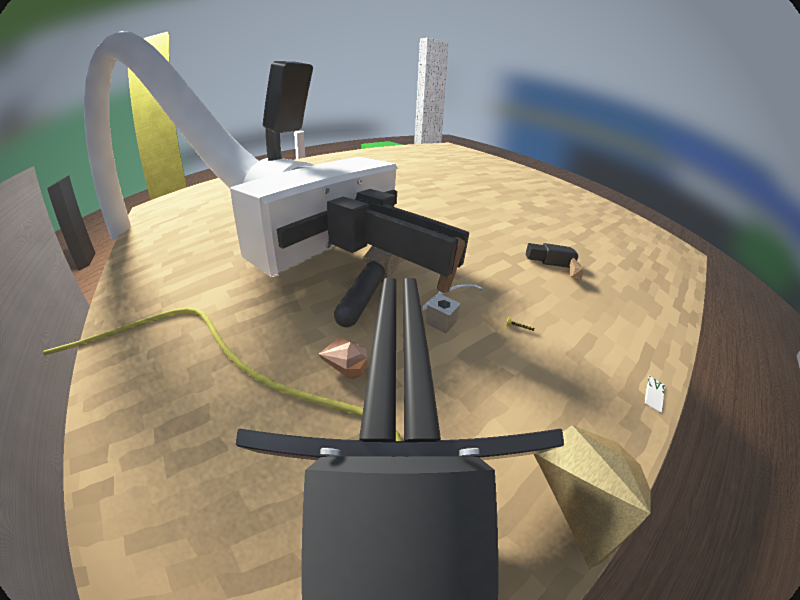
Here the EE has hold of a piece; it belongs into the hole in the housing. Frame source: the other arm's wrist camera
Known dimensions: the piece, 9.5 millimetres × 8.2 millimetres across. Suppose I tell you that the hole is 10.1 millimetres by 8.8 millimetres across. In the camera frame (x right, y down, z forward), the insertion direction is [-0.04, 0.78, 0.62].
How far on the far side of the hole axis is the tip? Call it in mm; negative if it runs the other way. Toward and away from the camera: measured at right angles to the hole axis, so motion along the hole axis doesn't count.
2

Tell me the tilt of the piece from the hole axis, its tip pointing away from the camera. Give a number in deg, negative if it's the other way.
6

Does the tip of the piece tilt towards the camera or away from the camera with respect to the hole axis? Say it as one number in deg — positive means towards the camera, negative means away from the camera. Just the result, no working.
-6
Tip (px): [443, 288]
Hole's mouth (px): [444, 304]
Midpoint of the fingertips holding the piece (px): [459, 254]
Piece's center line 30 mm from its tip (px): [454, 252]
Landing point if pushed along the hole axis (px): [441, 302]
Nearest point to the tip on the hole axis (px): [446, 290]
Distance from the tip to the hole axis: 3 mm
